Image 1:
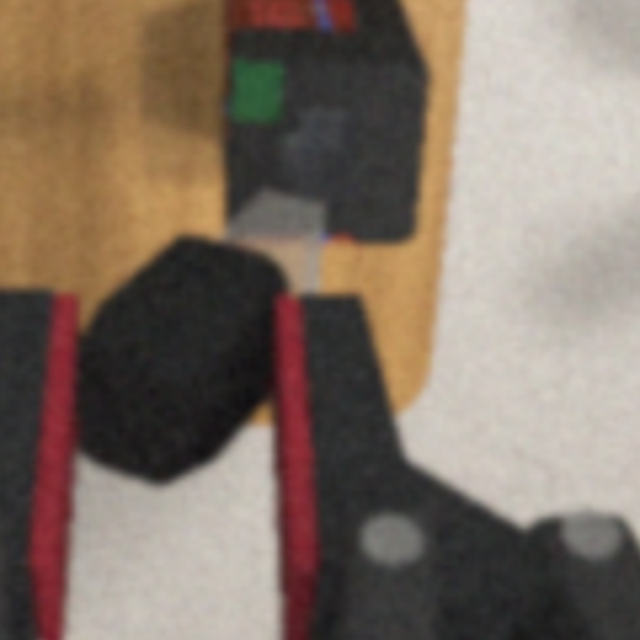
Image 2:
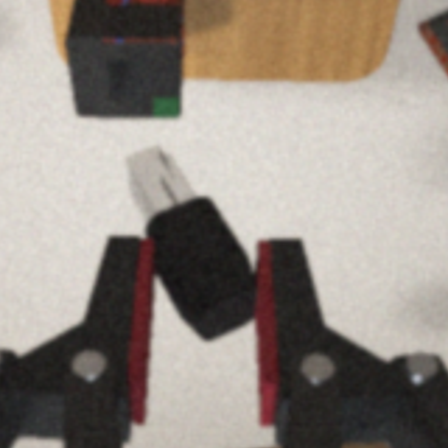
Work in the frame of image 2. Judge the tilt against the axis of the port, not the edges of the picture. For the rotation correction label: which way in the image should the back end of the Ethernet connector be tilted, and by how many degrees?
Left, 28°

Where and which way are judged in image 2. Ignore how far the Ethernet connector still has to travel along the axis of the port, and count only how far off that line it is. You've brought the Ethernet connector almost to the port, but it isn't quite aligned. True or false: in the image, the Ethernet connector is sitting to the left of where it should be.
False

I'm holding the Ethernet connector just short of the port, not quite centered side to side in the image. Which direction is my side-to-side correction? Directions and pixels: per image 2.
Leftward.

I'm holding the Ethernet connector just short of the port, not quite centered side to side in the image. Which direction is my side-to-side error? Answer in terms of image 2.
Rightward.
